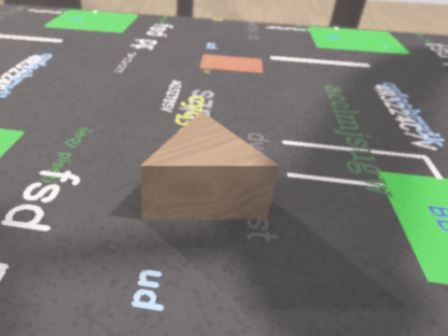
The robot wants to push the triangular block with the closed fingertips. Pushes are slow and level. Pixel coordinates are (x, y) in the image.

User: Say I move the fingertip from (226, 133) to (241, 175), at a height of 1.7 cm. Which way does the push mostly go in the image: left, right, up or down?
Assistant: down

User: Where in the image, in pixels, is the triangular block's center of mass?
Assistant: (204, 171)

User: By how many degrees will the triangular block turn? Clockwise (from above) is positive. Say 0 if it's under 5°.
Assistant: 20
